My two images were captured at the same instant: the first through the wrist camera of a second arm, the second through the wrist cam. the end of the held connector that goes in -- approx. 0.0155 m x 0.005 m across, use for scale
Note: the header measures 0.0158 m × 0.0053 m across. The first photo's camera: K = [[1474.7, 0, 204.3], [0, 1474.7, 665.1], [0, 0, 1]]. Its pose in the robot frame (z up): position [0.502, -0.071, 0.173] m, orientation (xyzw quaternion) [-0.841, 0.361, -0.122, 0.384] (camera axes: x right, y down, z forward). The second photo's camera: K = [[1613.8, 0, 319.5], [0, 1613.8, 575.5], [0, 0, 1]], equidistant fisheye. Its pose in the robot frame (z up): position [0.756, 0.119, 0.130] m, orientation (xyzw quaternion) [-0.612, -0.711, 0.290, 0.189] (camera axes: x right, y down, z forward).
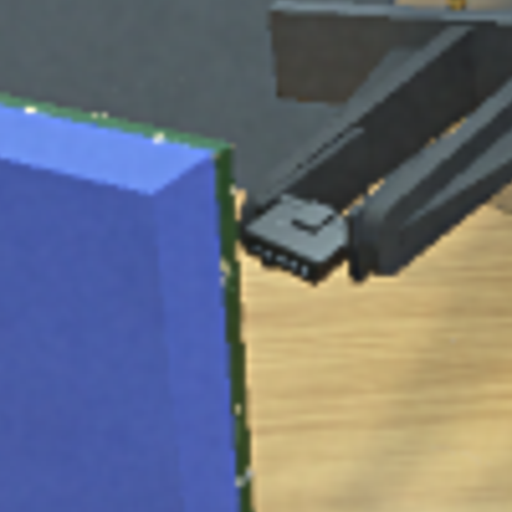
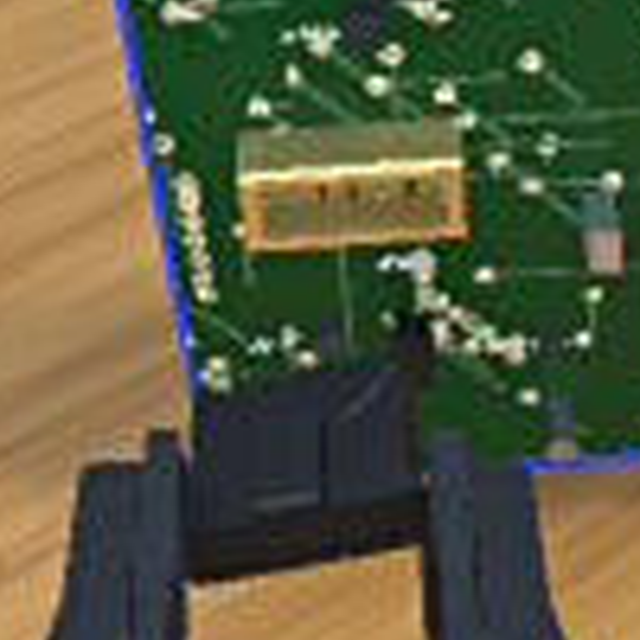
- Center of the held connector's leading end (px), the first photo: [280, 258]
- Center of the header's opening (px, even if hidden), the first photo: [184, 319]
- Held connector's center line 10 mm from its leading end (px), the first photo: [309, 234]
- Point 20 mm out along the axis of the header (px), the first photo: [249, 268]
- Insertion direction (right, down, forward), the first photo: [-0.57, 0.59, -0.58]
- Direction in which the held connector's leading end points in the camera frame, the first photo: [-0.57, 0.59, -0.58]
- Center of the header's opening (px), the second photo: [353, 209]
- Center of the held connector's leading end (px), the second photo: [304, 394]
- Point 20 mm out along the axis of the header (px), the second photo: [359, 369]
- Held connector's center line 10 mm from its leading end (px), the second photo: [304, 494]
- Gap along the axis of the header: 23.6 mm
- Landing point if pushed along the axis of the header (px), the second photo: [304, 201]
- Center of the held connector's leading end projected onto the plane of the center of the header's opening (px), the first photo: [203, 319]
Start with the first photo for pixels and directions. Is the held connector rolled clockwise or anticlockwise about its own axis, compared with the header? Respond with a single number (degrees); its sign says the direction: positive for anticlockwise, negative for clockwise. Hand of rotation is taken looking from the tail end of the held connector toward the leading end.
11
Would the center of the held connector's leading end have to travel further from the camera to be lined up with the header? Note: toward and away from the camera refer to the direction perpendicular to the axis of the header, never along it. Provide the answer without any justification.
Yes
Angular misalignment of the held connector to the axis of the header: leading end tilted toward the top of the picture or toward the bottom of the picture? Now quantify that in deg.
0 degrees
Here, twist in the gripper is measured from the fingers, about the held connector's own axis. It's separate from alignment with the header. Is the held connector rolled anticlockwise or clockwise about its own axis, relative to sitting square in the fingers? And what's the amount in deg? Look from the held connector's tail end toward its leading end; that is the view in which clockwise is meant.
Anticlockwise, 16 degrees
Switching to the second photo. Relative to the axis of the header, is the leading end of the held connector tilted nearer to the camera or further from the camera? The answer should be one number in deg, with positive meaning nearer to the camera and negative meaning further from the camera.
0
